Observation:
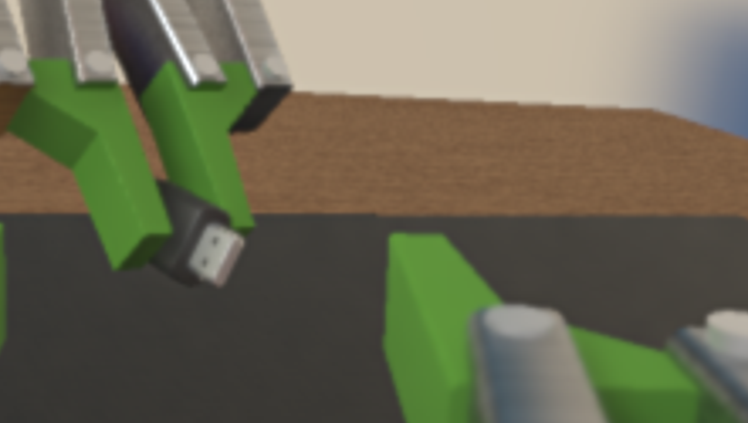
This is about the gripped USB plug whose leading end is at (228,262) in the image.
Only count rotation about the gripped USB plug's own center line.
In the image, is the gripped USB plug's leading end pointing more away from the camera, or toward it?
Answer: Toward
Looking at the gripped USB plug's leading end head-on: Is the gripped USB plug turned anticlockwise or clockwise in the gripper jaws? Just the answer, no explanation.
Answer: Clockwise
